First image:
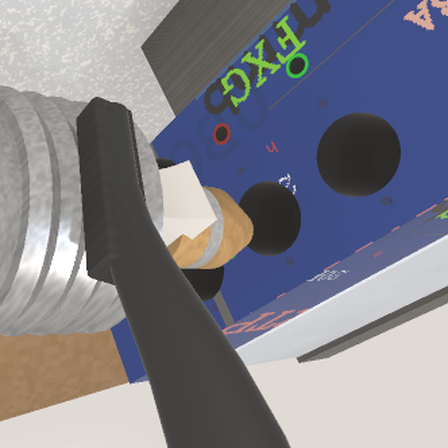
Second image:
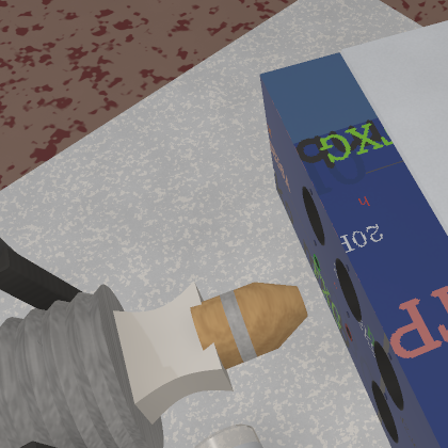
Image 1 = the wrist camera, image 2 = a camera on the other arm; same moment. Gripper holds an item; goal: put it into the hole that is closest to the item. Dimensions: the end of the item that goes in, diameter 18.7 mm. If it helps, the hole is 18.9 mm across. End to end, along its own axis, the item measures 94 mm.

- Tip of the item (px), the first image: (238, 230)
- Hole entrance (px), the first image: (267, 218)
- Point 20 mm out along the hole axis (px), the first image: (212, 216)
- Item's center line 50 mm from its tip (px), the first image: (65, 216)
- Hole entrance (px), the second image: (348, 290)
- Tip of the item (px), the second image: (302, 301)
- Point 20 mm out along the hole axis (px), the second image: (279, 315)
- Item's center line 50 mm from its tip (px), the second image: (115, 373)
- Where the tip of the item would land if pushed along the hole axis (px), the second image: (348, 283)
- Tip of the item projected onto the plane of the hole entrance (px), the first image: (273, 230)
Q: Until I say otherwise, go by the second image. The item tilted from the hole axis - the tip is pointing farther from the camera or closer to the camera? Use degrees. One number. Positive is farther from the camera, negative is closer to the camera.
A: -3
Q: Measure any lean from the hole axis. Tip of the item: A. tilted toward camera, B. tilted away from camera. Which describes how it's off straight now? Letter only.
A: A
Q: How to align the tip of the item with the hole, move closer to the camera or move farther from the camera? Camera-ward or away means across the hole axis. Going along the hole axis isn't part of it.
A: Farther
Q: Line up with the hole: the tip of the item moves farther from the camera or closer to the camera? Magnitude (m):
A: Farther, 0.0032 m
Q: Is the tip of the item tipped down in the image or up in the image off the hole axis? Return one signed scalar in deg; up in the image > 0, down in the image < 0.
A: +1
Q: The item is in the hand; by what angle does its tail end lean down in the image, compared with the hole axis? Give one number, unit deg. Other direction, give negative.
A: +1
